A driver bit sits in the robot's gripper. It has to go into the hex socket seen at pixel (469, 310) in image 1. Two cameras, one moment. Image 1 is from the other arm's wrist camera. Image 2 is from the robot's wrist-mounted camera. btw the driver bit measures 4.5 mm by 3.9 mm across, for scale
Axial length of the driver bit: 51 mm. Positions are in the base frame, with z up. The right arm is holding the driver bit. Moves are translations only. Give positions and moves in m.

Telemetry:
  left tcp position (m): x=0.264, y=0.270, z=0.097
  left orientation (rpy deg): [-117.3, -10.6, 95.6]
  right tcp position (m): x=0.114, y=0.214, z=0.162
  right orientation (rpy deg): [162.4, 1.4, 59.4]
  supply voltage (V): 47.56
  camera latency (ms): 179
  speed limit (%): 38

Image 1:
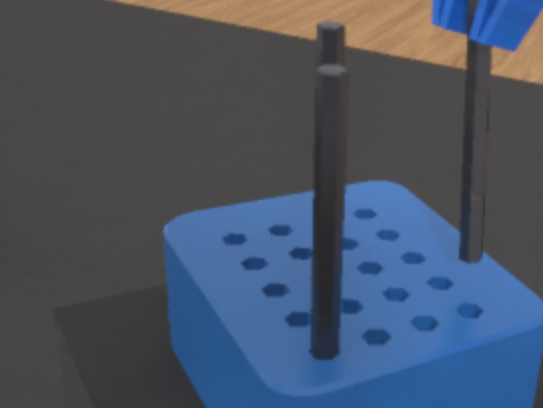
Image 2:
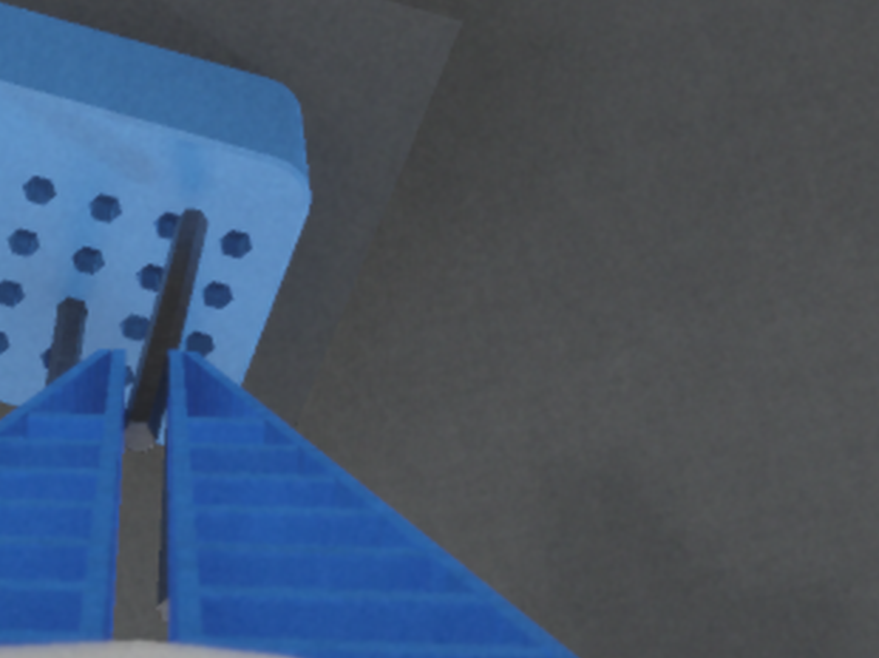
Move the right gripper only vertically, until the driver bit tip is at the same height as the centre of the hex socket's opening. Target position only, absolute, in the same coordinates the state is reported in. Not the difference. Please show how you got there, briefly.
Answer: Now at x=0.114, y=0.214, z=0.162
Move by x=0.000, y=0.000, z=-0.005
x: 0.114 + 0.000 = 0.114
y: 0.214 + 0.000 = 0.214
z: 0.162 - 0.005 = 0.157
Answer: x=0.114, y=0.214, z=0.157
